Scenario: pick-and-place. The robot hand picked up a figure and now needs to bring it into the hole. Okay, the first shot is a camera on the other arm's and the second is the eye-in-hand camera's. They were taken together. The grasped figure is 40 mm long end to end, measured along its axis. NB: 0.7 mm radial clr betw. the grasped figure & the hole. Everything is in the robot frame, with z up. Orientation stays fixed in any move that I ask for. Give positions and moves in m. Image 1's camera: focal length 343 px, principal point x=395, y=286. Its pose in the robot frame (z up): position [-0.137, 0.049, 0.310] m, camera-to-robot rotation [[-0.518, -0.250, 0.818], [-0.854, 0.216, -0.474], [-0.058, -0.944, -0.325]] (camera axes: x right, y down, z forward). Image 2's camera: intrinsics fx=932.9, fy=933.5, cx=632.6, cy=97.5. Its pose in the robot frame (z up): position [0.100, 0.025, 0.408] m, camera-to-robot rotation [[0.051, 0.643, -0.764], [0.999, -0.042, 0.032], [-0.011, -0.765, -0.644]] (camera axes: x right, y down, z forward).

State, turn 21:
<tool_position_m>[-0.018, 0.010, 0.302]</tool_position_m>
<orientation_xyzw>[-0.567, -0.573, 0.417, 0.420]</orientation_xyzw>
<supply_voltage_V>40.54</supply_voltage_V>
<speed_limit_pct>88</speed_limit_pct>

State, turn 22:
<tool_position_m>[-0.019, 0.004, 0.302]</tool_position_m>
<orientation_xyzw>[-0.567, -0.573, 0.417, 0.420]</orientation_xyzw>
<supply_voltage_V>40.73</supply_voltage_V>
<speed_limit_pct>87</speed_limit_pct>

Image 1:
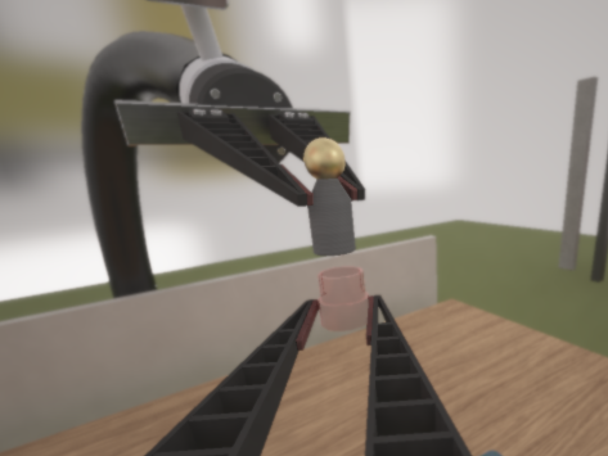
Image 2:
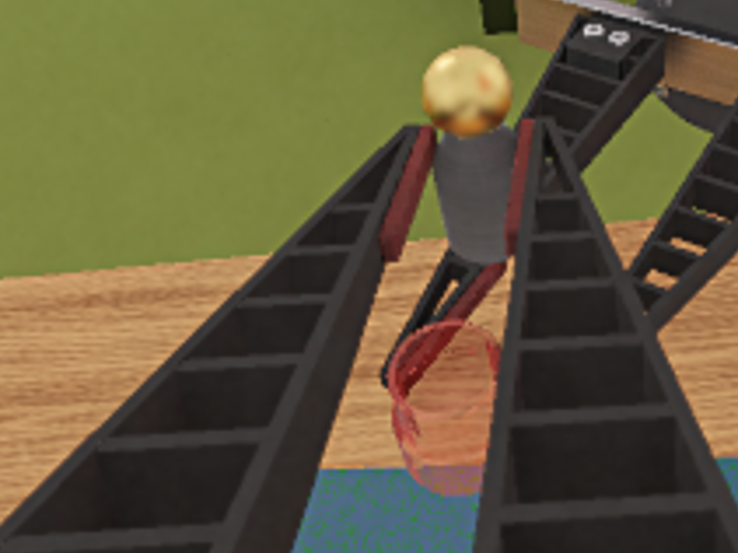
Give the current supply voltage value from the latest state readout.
40.73 V
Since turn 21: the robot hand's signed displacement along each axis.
[-0.001, -0.006, 0.000]
